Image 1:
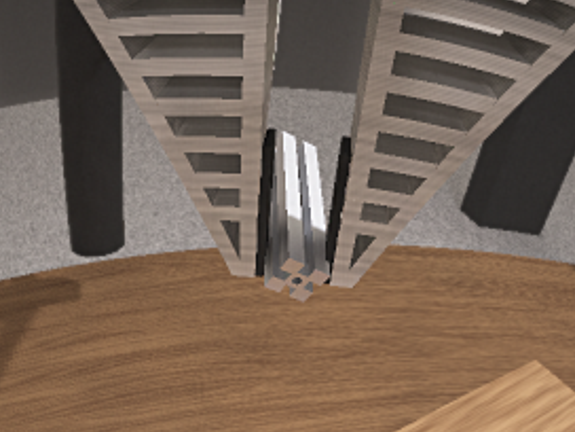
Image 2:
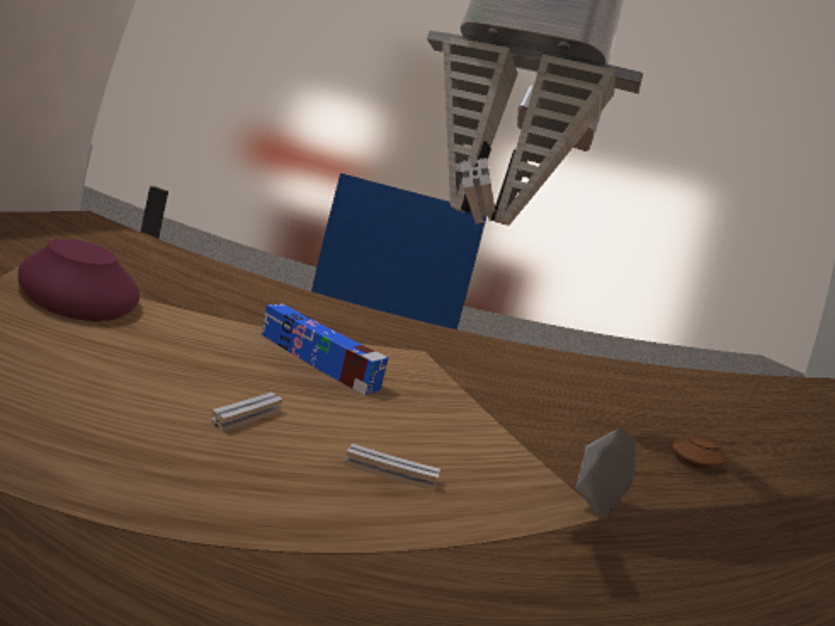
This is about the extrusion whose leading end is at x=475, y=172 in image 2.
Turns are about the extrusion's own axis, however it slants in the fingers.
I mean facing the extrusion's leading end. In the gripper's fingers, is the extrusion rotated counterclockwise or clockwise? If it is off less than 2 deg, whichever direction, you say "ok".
counterclockwise
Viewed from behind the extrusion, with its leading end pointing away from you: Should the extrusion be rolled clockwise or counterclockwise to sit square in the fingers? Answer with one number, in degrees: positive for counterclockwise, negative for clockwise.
28.1
